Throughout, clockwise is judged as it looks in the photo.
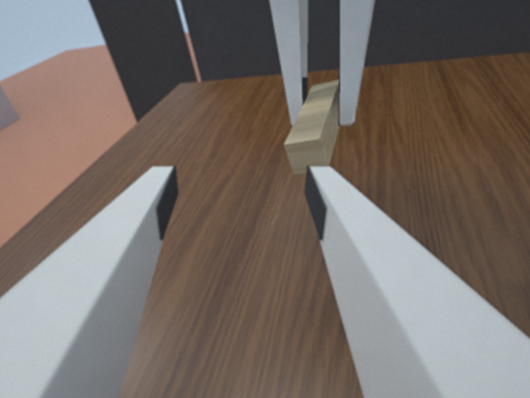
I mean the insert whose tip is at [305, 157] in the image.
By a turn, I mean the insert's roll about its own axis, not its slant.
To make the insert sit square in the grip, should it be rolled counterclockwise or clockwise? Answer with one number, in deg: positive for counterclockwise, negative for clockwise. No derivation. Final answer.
-10

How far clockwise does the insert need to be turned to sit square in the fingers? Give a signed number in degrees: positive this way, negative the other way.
10
